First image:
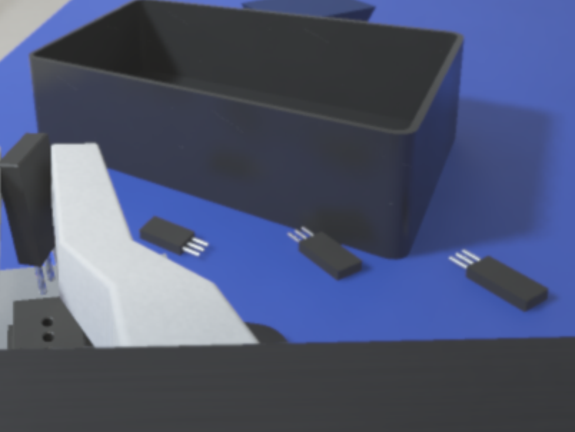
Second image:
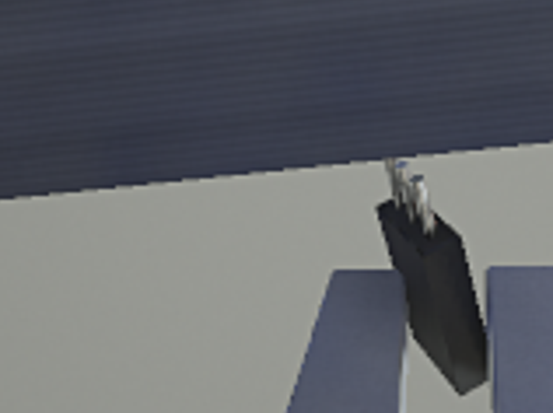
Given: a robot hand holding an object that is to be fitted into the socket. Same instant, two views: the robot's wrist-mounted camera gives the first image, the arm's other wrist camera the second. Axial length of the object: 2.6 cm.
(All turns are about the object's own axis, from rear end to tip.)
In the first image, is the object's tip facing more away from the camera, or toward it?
Away

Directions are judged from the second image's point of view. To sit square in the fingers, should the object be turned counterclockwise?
No
